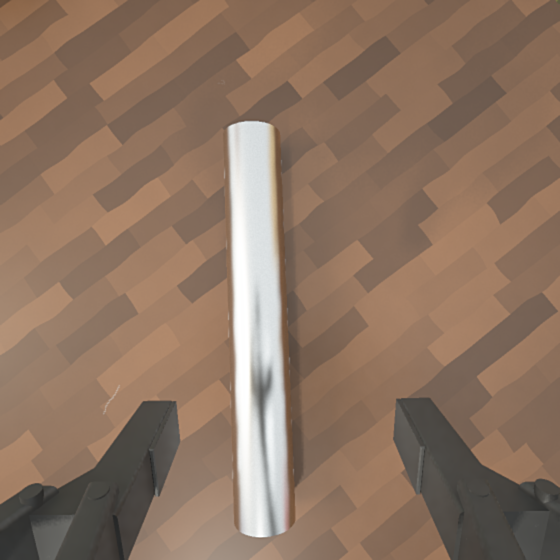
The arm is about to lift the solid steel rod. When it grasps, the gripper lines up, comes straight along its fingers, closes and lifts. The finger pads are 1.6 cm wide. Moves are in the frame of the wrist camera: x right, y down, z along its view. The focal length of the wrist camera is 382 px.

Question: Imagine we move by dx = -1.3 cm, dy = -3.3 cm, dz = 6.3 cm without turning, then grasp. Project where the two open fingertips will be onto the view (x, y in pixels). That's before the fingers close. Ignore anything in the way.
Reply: [187, 306] and [330, 304]

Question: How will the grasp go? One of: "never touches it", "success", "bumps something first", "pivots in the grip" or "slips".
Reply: success

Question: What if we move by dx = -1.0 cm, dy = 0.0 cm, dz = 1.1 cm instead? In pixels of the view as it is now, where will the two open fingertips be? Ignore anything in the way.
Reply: [159, 410] and [357, 408]
